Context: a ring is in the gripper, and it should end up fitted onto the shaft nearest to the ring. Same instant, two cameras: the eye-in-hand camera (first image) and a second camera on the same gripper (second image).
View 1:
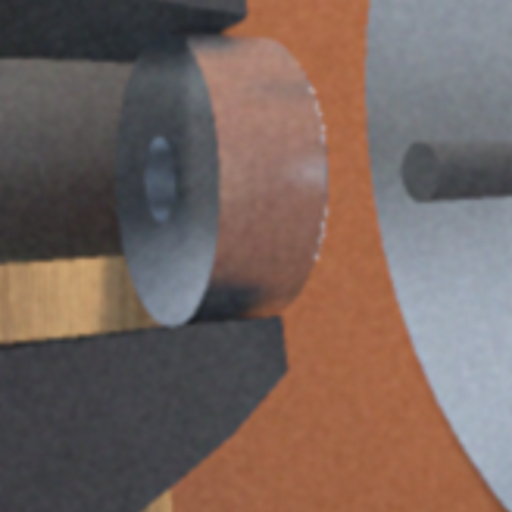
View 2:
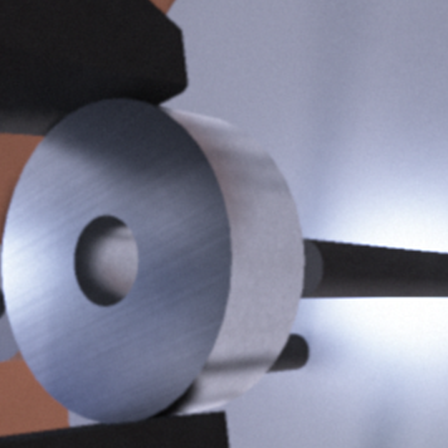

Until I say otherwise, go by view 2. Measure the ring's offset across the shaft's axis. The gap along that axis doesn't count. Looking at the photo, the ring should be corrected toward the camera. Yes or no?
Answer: No
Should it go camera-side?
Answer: No.
